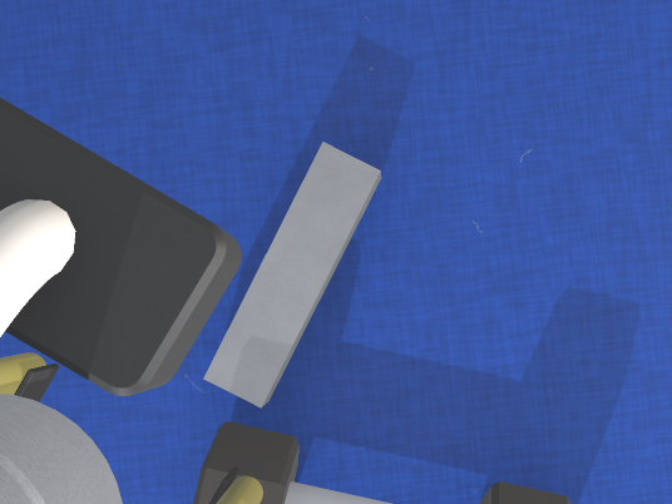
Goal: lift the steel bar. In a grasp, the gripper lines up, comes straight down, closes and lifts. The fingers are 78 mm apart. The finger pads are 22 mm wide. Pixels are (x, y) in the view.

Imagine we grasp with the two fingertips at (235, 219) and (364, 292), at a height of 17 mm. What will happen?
It's held firmly, and lifts cleanly.
